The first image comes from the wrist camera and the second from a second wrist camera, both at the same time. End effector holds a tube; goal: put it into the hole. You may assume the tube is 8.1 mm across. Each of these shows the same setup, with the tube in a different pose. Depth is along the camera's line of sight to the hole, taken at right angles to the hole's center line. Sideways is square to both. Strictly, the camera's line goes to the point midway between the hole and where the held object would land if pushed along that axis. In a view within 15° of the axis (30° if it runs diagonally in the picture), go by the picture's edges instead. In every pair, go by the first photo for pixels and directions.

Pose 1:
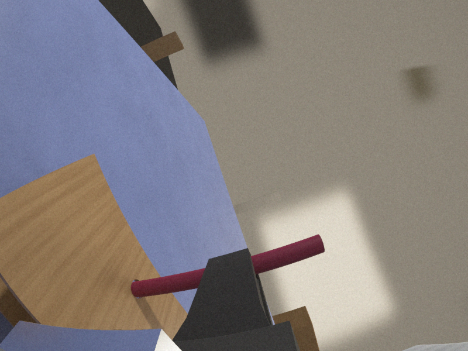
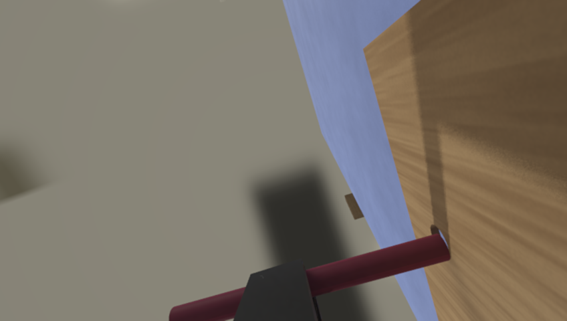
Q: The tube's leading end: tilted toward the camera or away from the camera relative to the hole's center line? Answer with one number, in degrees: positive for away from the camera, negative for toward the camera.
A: -1
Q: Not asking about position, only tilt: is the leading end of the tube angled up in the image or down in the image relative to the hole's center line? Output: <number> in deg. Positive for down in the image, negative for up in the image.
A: -1
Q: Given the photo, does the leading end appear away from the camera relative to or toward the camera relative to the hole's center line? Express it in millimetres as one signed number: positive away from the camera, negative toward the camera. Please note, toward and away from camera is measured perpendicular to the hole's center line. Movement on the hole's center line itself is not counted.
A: -2
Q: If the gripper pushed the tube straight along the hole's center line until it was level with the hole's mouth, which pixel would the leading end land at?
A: [135, 289]

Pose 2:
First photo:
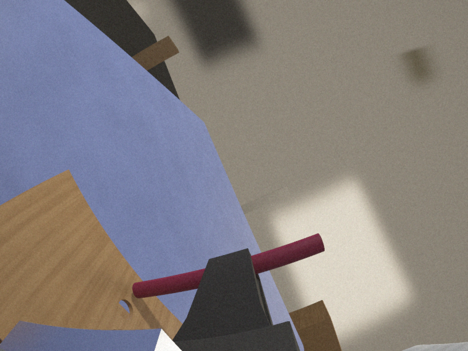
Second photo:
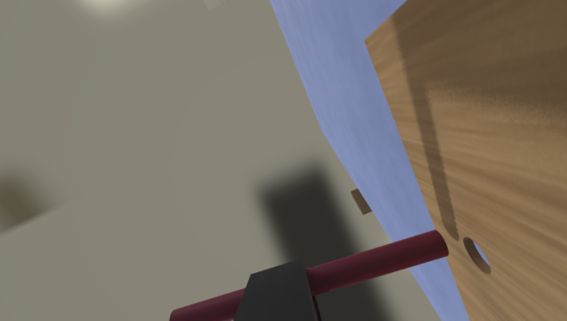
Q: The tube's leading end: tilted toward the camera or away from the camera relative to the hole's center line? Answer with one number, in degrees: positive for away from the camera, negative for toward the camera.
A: -3
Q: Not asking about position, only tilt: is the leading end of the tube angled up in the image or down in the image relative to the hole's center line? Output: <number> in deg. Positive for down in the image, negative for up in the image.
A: -4
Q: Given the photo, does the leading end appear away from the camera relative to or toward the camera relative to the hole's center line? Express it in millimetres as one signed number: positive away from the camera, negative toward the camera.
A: 8
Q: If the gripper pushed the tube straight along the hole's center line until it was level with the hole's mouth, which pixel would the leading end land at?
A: [132, 291]

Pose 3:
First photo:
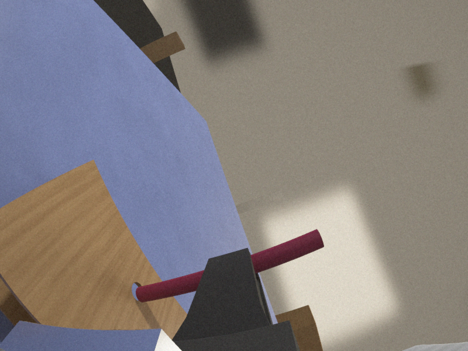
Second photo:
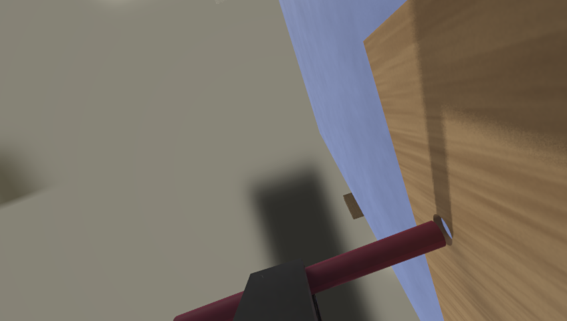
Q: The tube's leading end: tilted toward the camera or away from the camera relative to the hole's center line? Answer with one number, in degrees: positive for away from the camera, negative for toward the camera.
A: 2
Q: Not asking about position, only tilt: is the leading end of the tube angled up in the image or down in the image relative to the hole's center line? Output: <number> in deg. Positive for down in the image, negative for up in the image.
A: 2
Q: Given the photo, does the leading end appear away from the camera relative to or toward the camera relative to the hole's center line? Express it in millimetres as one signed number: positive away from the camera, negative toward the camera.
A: -1
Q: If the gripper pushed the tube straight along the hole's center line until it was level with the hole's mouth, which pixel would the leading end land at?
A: [137, 295]

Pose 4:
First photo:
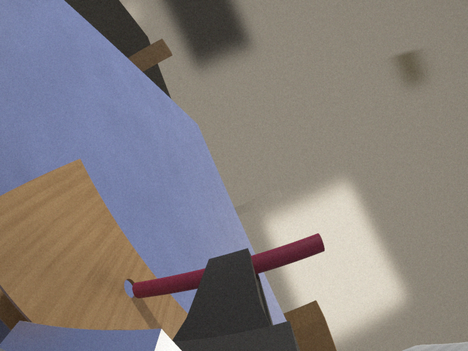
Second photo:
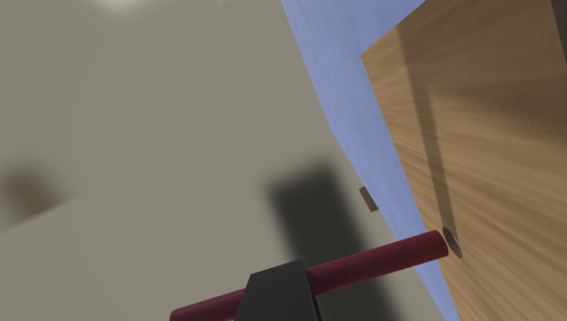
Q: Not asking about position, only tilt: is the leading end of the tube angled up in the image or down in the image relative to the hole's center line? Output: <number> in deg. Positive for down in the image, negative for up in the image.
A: -5
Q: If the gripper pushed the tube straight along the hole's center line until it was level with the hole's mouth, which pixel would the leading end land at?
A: [132, 291]

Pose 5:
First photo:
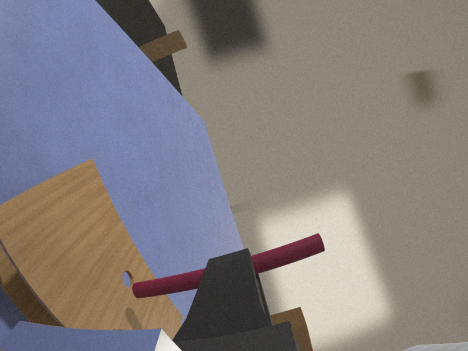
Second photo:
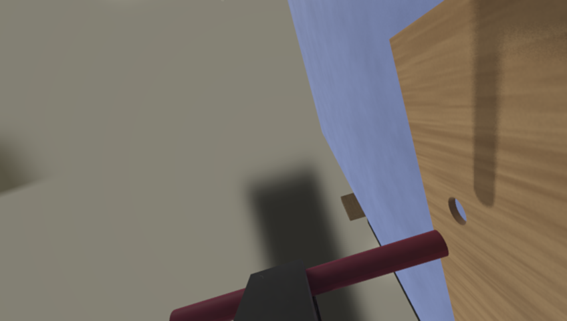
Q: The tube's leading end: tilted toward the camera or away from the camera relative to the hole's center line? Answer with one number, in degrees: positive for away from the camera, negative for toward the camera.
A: 1
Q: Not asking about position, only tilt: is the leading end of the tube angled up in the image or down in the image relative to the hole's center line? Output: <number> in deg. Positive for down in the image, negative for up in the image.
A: 1
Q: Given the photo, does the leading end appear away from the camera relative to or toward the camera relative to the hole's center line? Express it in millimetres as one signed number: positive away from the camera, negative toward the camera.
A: -11
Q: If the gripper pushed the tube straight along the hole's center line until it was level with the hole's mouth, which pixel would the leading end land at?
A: [118, 292]
